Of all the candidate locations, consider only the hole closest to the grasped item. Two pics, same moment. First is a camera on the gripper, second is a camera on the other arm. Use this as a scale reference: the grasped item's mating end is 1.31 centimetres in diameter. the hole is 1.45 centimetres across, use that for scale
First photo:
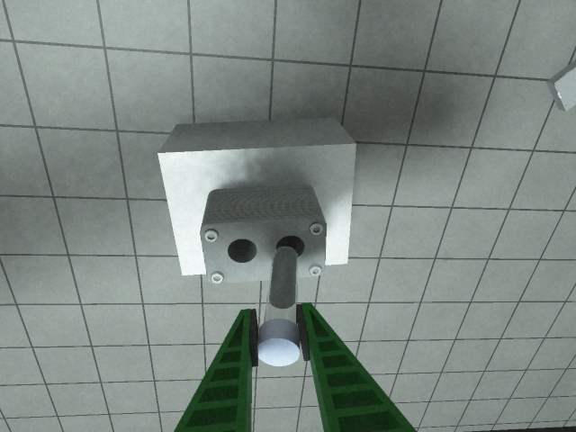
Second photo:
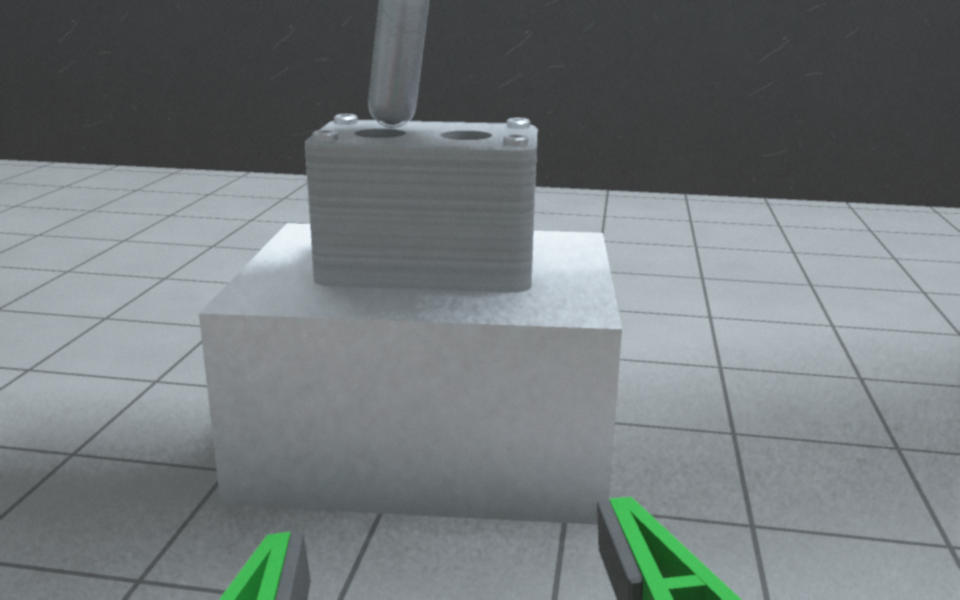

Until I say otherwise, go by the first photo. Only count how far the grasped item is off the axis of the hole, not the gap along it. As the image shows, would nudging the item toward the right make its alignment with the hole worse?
No

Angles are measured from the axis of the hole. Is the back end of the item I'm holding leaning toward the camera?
No.

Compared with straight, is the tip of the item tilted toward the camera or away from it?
The tip is tilted 2° toward the camera.

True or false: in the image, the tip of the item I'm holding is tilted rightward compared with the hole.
True
